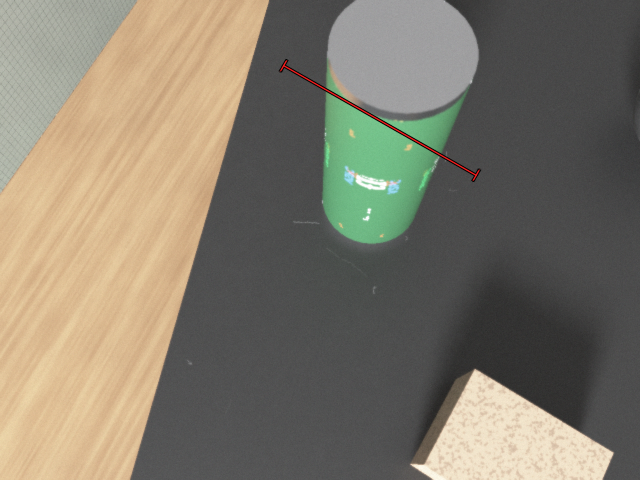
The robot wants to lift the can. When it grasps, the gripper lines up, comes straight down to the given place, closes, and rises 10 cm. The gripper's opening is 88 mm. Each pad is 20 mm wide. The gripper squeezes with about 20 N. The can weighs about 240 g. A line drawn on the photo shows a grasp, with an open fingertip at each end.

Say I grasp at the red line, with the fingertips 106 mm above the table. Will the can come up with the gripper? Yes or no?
Yes
